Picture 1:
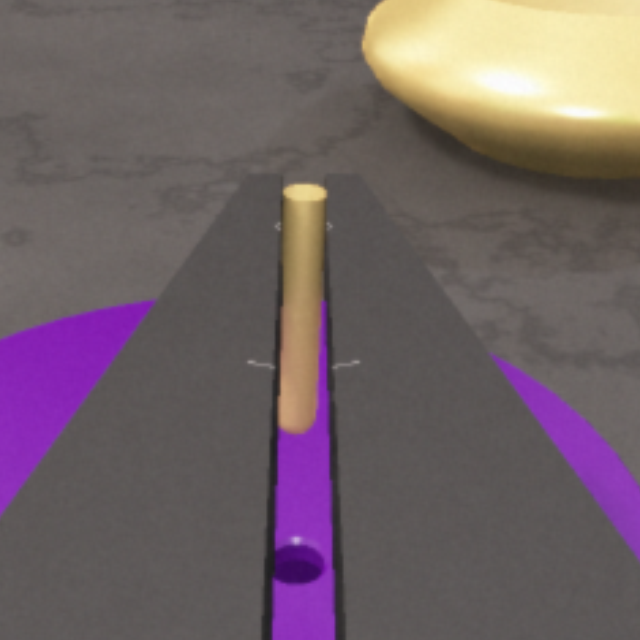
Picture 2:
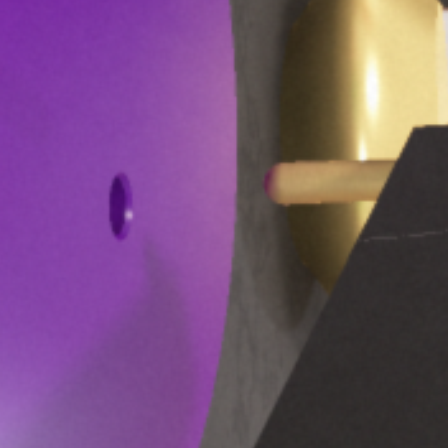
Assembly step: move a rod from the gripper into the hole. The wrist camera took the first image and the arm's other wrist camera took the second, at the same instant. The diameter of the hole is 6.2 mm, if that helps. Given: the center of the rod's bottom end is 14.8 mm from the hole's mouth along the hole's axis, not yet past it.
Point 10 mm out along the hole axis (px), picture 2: (214, 201)
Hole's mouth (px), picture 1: (296, 560)
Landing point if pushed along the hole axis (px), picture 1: (295, 540)

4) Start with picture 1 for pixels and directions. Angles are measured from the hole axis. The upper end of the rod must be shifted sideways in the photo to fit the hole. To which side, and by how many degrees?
Left, 2°

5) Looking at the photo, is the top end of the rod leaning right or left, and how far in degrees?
Right, 2°
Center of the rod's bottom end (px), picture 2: (264, 184)
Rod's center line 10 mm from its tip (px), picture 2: (356, 180)

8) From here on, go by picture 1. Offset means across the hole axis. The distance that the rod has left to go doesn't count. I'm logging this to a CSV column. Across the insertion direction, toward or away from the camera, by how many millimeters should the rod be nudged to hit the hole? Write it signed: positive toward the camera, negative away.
3.1
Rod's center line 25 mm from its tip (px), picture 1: (303, 219)

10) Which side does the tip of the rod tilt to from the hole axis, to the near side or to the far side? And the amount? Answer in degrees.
Near side, 3 deg
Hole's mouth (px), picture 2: (121, 206)
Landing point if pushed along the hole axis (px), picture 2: (129, 190)
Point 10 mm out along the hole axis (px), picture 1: (296, 486)
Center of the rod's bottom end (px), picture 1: (294, 430)
